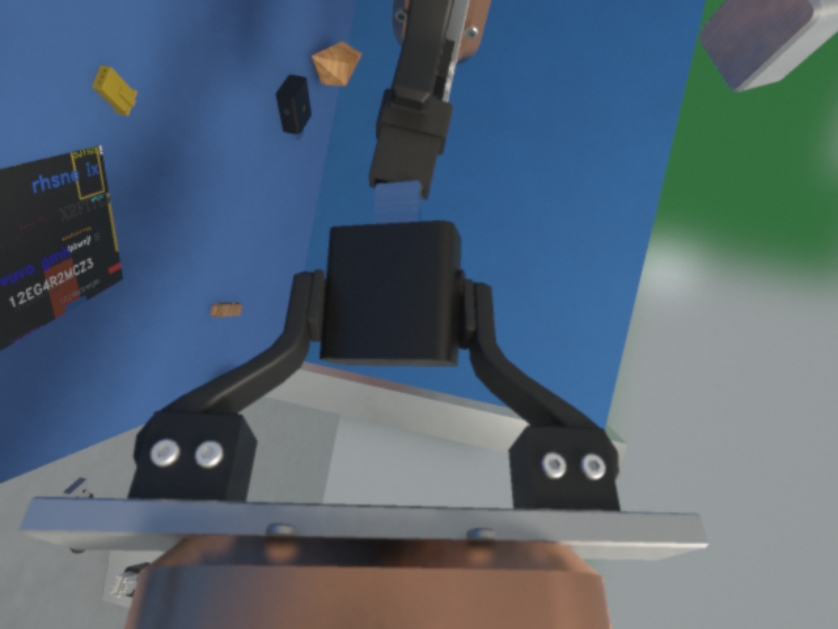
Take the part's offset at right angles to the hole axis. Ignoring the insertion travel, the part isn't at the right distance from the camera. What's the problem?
It's too close to the camera.
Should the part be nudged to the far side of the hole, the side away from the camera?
Yes
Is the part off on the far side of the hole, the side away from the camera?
No
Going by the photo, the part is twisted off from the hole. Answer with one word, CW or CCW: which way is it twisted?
CCW
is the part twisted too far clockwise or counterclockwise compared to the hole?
counterclockwise
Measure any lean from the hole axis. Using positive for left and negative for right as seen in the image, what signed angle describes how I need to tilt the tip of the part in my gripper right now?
-9.3°
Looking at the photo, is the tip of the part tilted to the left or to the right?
To the left.
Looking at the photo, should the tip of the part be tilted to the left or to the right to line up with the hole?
To the right.
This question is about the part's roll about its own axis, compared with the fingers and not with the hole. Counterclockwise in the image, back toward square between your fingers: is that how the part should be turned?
No
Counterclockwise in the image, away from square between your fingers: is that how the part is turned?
Yes
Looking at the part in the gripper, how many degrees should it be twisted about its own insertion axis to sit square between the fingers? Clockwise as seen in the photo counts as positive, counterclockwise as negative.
19.0°
